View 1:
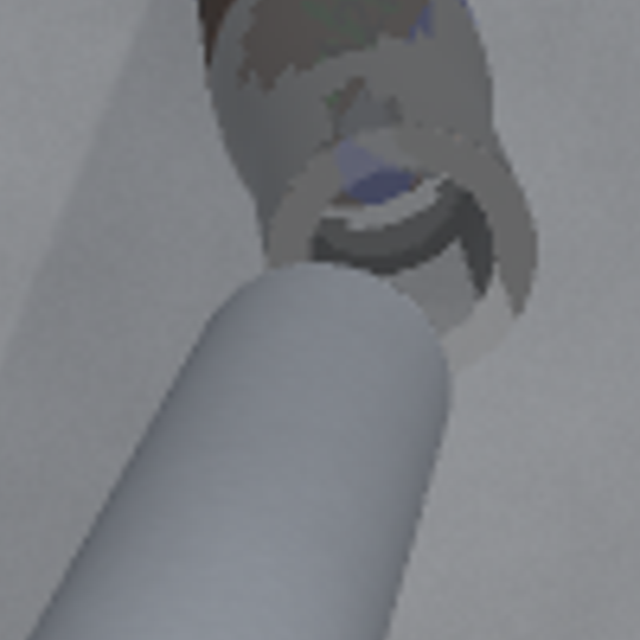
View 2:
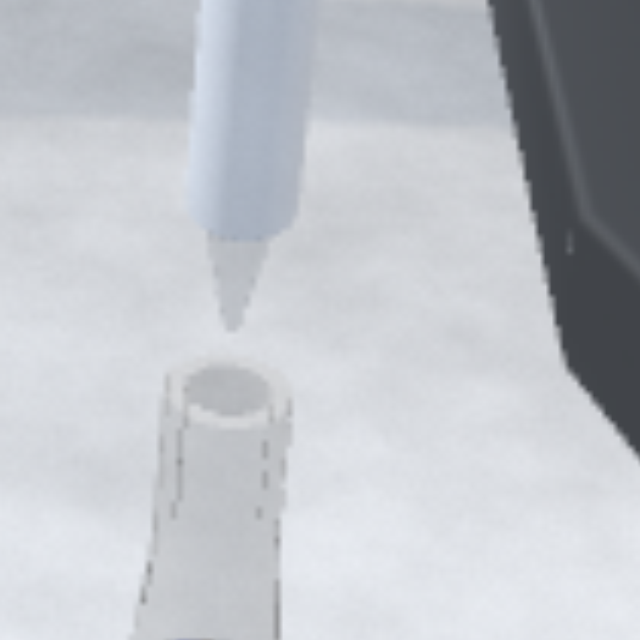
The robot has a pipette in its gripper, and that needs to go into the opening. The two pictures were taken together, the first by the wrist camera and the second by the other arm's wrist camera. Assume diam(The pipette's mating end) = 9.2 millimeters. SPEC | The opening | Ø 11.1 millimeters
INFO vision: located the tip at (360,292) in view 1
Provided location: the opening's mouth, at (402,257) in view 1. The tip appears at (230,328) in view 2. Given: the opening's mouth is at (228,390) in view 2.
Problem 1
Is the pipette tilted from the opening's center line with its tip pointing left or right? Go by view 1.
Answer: right

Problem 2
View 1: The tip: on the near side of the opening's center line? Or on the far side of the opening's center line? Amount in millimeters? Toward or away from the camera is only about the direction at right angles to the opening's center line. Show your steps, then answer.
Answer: View 1: tip at (360,292), opening at (402,257)
View 2: tip at (230,328), opening at (228,390)
Let g be the gap along the axis, d the offset away from view 1's camera, and s the offset to the right in view 1
s ≈ -2.9 mm
In view 1 it looks 1.2 mm out along the axis: 0.3 g + 0.95 d + 0.02 s = 1.2
In view 2 it looks 7.3 mm out along the axis: 0.84 g + 0.27 d + 0.47 s = 7.3
Solving: g = 11.0 mm, d = -2.2 mm
Final answer: near side, 2.2 mm

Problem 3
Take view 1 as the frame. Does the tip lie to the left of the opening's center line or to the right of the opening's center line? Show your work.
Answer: Tip at (360,292), opening at (402,257)
Gap along the axis ≈ 11.0 mm
Pushed straight in, it lands at (346,237)
Its miss has a component of 48.0 px left
Scale that way ≈ 16.73 px/mm
Offset = 48.0 / 16.73 = 2.9 mm
Final answer: left

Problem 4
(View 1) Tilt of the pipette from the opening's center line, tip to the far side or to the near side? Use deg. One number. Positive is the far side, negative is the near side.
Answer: 5

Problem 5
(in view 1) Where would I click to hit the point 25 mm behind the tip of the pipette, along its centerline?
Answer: (307,420)

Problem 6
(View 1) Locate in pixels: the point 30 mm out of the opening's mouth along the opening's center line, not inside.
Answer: (453,425)

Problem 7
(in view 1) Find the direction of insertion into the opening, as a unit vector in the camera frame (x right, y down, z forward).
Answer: [-0.01, -0.36, 0.93]

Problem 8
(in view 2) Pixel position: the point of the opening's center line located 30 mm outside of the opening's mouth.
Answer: (247,177)

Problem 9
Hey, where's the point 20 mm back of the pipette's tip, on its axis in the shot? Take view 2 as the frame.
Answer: (242,200)

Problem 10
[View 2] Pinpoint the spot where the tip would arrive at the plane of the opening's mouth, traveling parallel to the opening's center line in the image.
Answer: (223,405)
